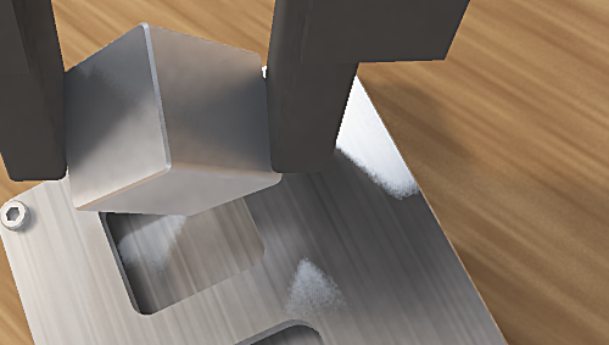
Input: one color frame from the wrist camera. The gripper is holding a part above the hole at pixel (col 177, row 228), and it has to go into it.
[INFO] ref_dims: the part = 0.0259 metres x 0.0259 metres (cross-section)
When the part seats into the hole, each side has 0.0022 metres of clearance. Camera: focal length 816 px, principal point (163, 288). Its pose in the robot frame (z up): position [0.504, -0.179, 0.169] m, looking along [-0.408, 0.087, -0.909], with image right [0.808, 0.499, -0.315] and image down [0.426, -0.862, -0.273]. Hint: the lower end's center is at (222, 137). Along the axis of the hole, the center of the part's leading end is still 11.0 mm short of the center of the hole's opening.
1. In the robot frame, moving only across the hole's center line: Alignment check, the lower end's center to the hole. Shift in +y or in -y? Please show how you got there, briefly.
Move right ≈ -12.8 mm, along [0.85, 0.53, 0.00]
Move down in the image ≈ 13.7 mm, along [0.53, -0.85, 0.00]
y: -12.8 × 0.53 + 13.7 × -0.85 = -18.4 mm
=> -y
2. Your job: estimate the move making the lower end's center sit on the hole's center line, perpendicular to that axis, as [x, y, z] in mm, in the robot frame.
[-3.7, -18.4, 0.0]
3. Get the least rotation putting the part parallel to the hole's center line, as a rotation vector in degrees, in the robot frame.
[-27, 17, 0]
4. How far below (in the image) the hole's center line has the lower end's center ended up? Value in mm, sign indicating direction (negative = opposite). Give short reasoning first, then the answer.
Lower end at (222, 137), hole at (177, 228)
Gap along the axis ≈ 11.0 mm
Pushed straight in, it lands at (235, 160)
Its miss has a component of 59.9 px up in the image
Scale that way ≈ 4.38 px/mm
Offset = 59.9 / 4.38 = 13.7 mm
=> -13.7
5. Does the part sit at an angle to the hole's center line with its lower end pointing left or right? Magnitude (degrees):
28° right
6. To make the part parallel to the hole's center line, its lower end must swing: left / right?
Left
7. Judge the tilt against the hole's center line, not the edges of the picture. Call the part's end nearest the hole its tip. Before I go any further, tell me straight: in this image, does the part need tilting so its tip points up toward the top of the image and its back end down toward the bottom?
No
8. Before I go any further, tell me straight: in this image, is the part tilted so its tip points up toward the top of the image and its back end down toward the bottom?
Yes
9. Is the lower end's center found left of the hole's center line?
No
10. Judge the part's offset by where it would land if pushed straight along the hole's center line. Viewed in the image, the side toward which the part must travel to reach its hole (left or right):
Left
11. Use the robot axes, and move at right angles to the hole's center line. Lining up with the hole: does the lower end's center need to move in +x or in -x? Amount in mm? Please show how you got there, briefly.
Move right ≈ -12.8 mm, along [0.85, 0.53, 0.00]
Move down in the image ≈ 13.7 mm, along [0.53, -0.85, 0.00]
x: -12.8 × 0.85 + 13.7 × 0.53 = -3.6 mm
=> 3.6 mm -x
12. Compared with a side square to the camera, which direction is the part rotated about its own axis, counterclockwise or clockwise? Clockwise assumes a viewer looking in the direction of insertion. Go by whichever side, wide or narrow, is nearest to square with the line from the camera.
Counterclockwise
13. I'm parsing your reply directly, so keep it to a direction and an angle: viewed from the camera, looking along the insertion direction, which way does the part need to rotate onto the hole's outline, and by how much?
counterclockwise 18°
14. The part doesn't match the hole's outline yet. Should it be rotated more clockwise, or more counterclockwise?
It should be rotated more counterclockwise.
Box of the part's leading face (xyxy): [169, 53, 282, 214]
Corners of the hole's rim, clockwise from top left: (93, 201), (216, 138), (270, 258), (137, 321)
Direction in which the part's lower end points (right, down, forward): [0.71, -0.03, 0.70]
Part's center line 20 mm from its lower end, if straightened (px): (194, 87)
